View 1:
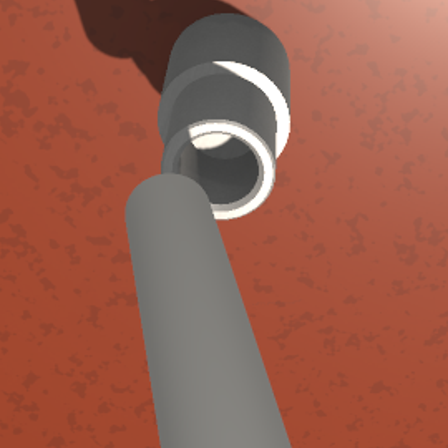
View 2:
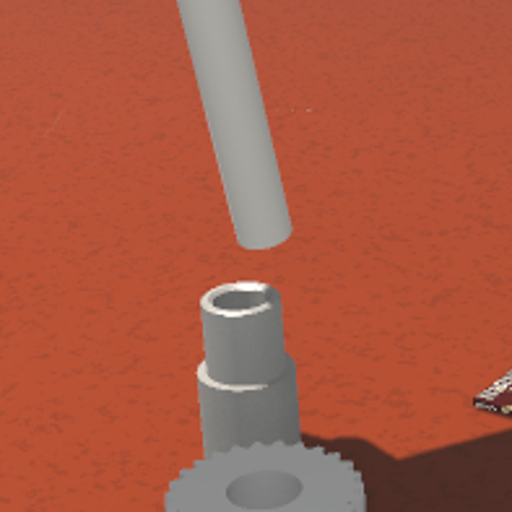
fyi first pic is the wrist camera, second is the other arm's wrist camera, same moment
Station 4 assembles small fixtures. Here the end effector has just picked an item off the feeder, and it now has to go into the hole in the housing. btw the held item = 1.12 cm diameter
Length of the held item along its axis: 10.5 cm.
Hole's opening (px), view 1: (218, 172)
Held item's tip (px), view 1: (168, 213)
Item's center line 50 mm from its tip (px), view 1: (219, 424)
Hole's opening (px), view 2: (240, 297)
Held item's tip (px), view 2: (264, 233)
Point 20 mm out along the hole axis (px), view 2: (232, 204)
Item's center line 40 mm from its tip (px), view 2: (221, 57)
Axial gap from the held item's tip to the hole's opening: 12.8 mm
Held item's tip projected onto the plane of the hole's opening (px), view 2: (269, 292)
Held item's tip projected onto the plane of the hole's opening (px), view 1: (176, 166)
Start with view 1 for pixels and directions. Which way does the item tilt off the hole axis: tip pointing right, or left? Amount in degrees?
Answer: Left, 9.6°
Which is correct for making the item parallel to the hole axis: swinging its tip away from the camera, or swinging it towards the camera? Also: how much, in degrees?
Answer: Towards, 9.1°
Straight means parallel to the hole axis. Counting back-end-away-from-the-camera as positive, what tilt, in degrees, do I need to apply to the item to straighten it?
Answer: 9.1 degrees
